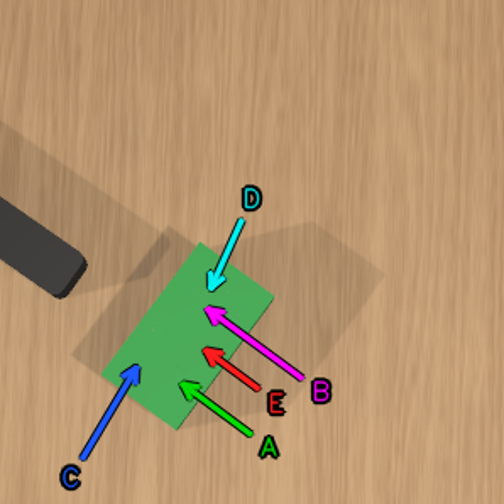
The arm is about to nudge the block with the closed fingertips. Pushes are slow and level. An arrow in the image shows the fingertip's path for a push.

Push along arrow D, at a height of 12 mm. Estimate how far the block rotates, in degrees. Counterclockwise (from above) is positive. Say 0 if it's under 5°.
0
